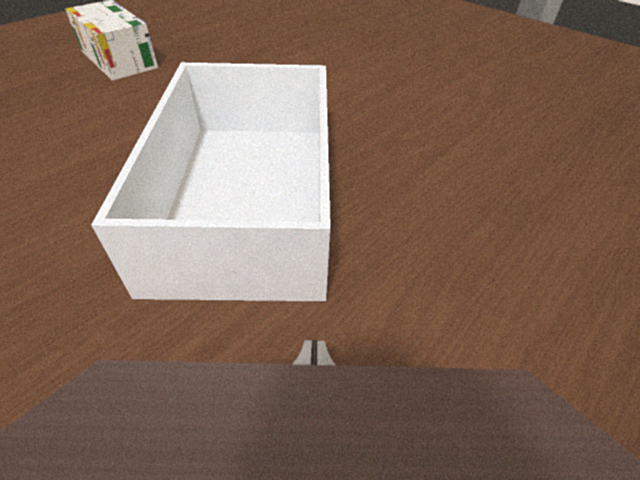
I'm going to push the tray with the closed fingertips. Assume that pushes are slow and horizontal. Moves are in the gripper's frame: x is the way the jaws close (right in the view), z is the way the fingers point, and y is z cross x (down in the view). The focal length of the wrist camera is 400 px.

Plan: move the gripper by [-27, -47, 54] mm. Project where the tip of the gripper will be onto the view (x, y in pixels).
[264, 217]

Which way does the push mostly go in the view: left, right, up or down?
up

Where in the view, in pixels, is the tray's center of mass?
[244, 174]

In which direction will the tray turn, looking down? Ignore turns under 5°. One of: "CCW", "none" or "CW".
none
